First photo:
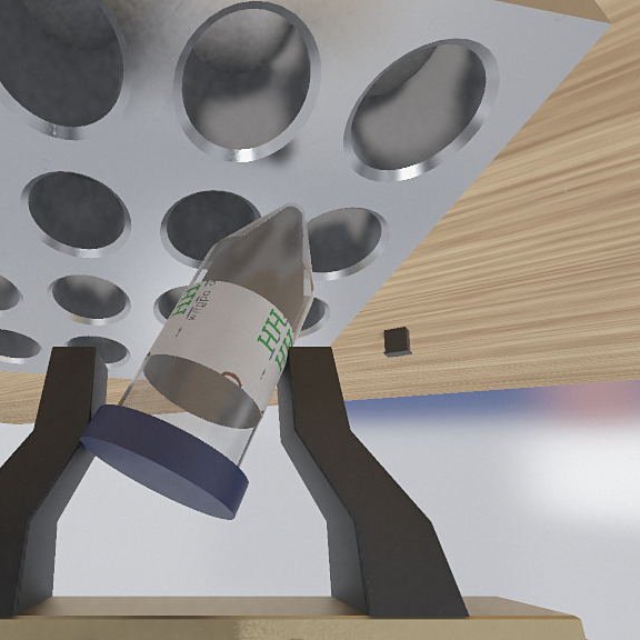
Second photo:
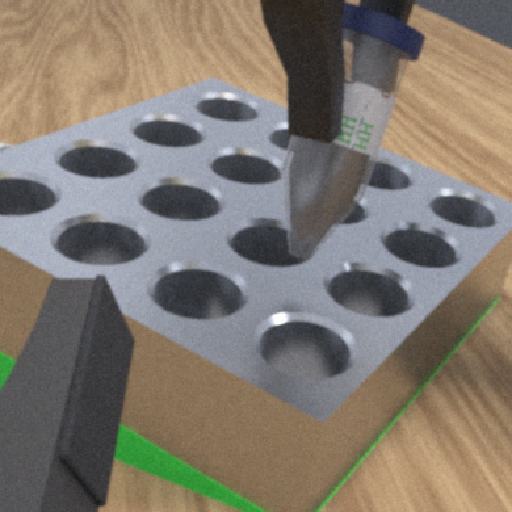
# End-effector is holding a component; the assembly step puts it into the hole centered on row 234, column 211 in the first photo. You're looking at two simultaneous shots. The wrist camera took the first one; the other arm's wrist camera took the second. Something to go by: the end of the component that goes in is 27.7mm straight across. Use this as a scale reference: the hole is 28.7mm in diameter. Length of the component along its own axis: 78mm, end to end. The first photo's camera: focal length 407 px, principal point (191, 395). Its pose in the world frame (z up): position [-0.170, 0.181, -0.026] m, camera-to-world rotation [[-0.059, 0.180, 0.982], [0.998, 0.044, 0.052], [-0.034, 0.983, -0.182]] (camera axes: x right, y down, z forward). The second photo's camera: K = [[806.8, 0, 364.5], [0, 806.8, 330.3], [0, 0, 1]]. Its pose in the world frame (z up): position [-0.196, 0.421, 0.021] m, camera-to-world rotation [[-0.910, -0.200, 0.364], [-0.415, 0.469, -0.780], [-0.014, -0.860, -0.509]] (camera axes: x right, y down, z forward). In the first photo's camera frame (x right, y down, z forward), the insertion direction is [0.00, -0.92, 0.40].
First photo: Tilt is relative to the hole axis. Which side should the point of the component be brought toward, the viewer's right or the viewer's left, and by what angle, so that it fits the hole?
The viewer's left, 25.1°

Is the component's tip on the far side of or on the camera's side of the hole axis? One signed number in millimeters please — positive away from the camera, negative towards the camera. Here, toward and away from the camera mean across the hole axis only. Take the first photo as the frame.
-14.8

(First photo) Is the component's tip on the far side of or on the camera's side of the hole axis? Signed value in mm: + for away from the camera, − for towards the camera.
-14.8
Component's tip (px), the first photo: (292, 214)
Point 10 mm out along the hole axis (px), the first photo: (212, 259)
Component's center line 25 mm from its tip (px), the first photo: (257, 283)
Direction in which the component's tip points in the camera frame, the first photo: [0.43, -0.83, 0.36]
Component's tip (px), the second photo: (299, 256)
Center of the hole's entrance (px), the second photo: (271, 241)
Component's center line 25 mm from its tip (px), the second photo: (322, 183)
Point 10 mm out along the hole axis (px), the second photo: (275, 217)
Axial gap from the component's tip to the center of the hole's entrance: 11.7 mm
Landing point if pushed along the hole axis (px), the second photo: (294, 285)
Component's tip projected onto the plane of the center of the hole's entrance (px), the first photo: (288, 182)

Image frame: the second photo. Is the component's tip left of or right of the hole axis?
Right

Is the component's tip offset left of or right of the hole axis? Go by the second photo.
Right
